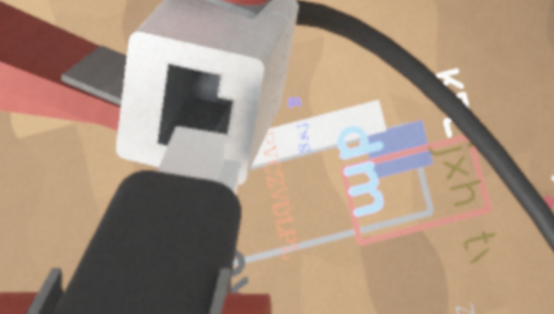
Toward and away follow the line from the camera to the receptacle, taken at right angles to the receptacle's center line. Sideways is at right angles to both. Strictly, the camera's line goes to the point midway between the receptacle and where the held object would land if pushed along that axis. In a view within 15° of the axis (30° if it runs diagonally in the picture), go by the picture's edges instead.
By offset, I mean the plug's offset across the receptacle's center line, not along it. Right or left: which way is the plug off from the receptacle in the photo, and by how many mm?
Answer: Right, 5.1 mm
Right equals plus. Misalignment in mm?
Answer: 5.1 mm
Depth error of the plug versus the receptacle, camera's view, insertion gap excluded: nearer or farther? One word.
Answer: farther
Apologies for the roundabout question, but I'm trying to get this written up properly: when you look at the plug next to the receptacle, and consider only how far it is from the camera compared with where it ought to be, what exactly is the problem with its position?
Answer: It's too far from the camera
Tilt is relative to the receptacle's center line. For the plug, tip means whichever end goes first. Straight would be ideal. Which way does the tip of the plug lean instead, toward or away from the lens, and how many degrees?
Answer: Away from the lens, 8°
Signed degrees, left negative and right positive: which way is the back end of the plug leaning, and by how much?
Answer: +4°
